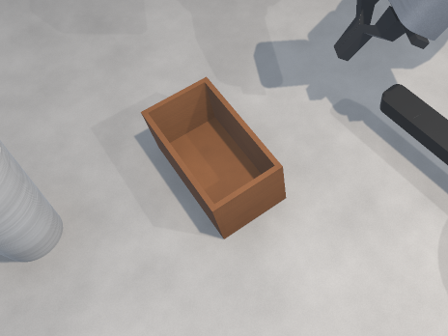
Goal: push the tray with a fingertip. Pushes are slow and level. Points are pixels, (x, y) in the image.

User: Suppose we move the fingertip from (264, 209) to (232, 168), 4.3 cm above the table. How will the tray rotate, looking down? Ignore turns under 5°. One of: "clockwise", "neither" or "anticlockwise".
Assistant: neither
